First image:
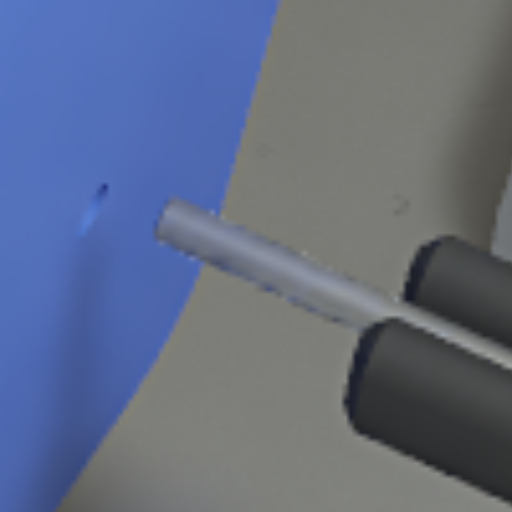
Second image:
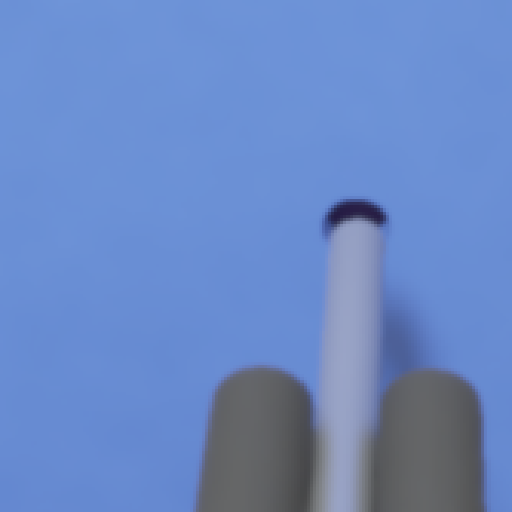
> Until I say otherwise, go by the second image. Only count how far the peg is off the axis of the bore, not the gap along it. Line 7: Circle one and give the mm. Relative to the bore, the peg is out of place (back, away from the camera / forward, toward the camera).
Forward, toward the camera, 3.4 mm

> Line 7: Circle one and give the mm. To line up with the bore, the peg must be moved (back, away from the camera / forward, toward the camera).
Back, away from the camera, 3.4 mm

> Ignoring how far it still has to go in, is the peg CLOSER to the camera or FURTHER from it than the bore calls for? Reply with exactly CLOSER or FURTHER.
CLOSER

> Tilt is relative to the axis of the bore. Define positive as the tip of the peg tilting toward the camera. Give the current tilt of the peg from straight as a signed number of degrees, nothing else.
-3.9

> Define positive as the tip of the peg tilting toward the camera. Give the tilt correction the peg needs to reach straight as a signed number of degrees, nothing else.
3.9

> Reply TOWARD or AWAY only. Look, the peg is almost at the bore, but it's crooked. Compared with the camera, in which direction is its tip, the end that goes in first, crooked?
AWAY
